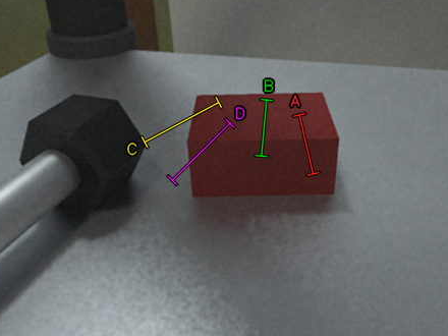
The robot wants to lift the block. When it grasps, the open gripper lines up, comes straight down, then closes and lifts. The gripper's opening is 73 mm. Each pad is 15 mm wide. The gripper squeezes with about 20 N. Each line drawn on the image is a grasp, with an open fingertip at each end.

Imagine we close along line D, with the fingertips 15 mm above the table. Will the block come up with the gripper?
No
